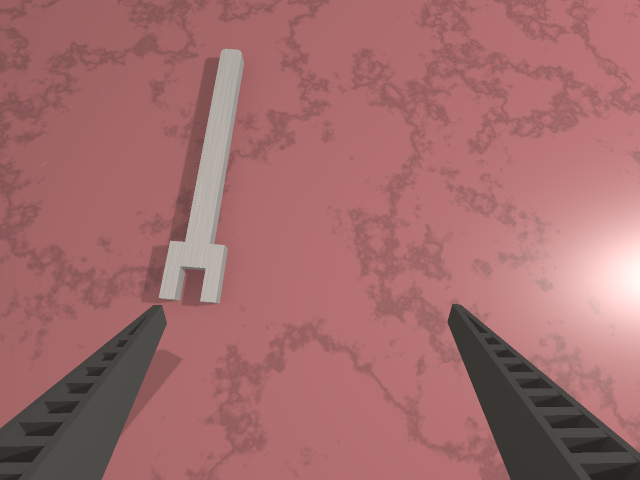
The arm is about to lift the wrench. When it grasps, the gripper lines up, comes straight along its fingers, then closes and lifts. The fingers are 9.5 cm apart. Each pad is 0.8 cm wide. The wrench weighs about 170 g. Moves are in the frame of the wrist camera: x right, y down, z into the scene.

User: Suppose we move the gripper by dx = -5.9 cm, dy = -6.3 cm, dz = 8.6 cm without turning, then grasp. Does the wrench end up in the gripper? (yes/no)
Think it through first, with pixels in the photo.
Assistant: Open fingertips: (133, 175) and (295, 176)
Their height above the table: 1.0 cm
Way in: clear.
The fingers overlap it by 0.2 cm from their tips.
Width at the pads: 1.3 cm
Once gripped, the pads press on it about 5° from head-on.
Weight: about 170 g
Center of mass: (211, 175)
The pads can hold that.
Answer: yes
